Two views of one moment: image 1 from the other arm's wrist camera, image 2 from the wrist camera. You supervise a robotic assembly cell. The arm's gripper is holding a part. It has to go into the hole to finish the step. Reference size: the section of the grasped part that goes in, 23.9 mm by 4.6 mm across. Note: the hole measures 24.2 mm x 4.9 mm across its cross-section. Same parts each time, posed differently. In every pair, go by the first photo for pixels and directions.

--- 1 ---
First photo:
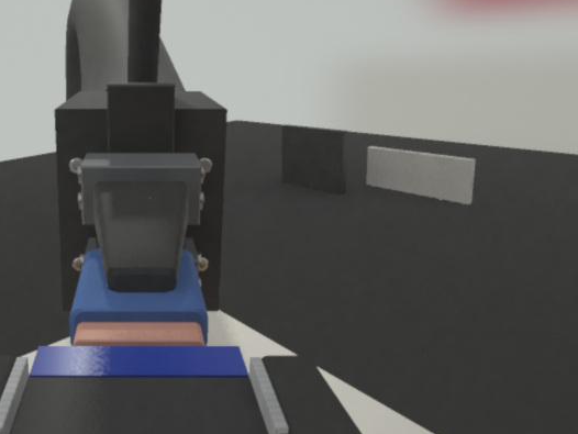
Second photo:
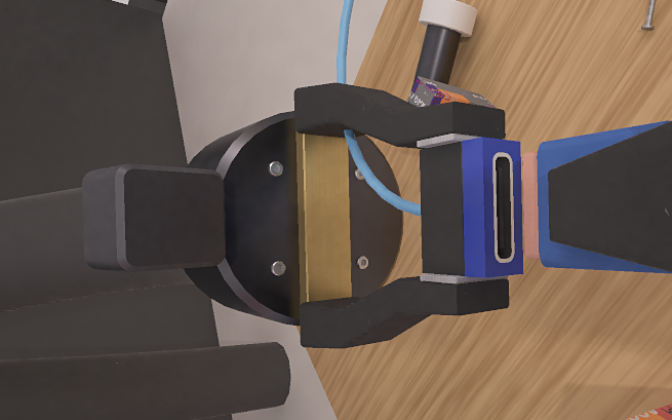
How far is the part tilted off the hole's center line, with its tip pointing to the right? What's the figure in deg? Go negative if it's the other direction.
0.0

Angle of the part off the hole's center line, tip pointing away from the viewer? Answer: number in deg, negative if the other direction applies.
0.2

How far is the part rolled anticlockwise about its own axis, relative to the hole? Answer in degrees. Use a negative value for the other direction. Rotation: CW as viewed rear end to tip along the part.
0.0

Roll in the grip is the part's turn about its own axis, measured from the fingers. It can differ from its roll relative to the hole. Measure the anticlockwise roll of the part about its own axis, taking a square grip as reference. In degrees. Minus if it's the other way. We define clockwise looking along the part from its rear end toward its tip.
0.0

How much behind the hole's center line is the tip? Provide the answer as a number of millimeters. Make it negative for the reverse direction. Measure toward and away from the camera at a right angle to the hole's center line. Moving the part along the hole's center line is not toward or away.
0

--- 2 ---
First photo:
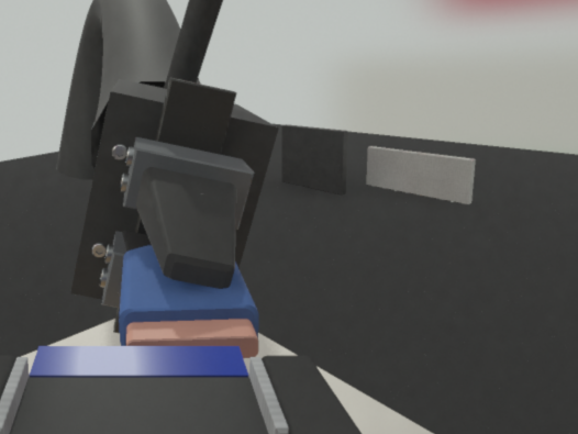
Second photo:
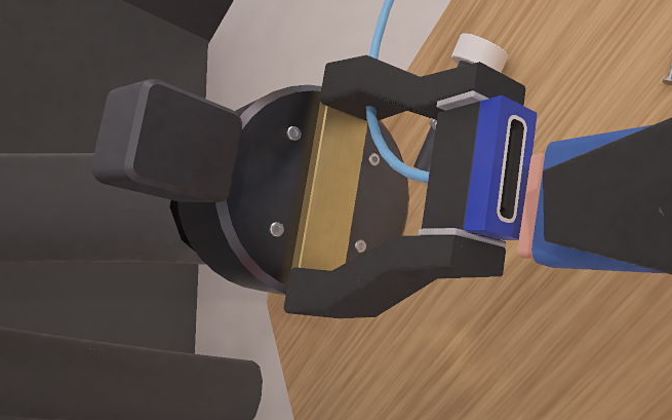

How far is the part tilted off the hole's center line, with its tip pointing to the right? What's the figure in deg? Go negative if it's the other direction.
0.0

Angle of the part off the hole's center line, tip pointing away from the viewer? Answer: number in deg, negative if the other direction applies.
0.0

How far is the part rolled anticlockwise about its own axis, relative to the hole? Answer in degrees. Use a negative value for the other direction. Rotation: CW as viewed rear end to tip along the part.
-2.1

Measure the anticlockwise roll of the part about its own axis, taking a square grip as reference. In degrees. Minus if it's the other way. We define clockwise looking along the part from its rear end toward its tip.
-14.1
